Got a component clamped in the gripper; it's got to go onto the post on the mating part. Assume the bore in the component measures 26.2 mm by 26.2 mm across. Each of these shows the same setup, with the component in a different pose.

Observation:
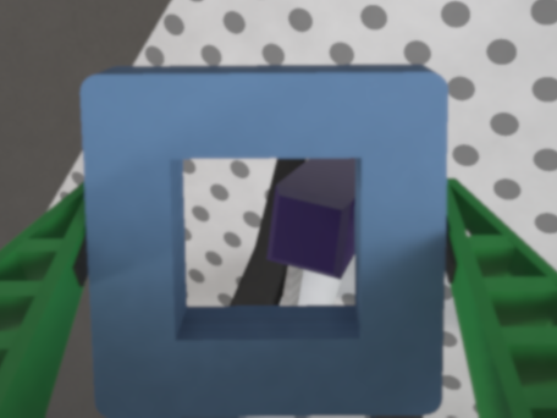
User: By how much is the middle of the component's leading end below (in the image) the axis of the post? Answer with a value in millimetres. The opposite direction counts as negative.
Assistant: -7.2
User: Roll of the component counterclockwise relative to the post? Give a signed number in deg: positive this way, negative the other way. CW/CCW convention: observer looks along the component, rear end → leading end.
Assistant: 7
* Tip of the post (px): (305, 234)

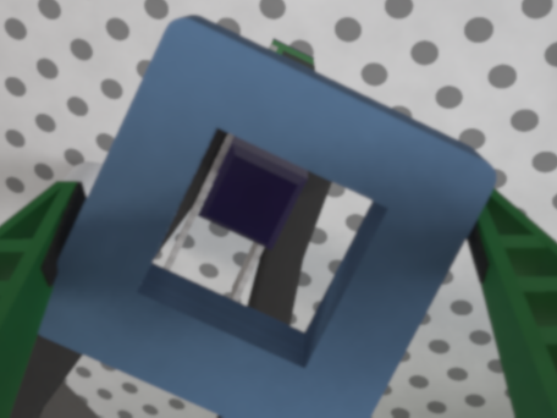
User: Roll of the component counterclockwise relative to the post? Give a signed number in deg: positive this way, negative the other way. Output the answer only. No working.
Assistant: 0
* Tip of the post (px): (251, 200)
